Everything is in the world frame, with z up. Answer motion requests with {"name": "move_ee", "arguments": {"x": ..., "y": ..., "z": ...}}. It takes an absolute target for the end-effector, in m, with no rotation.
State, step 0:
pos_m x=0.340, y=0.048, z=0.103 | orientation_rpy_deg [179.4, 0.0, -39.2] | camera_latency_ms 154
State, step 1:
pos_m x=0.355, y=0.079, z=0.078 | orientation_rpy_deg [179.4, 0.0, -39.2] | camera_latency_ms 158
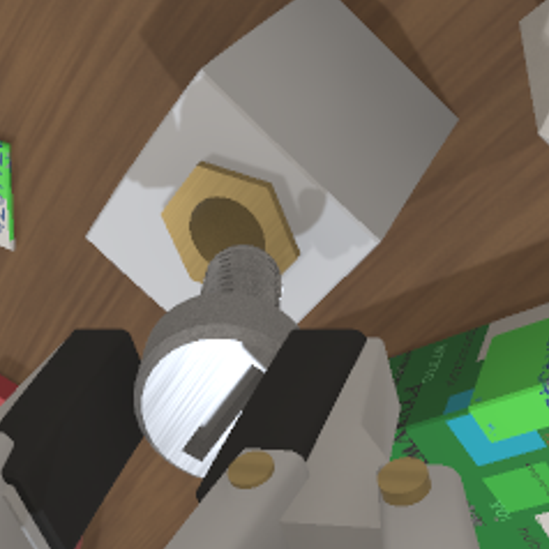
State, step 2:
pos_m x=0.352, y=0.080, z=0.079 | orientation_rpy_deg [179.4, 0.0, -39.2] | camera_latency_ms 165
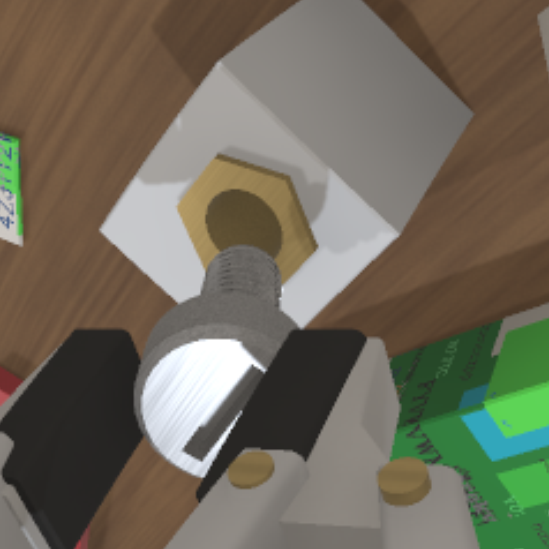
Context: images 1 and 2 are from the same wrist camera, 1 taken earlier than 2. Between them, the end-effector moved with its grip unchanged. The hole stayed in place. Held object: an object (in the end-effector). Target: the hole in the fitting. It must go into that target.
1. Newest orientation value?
[179.4, 0.0, -39.2]
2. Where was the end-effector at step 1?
x=0.355, y=0.079, z=0.078
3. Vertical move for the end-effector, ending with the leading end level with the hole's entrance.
{"name": "move_ee", "arguments": {"x": 0.352, "y": 0.080, "z": 0.073}}
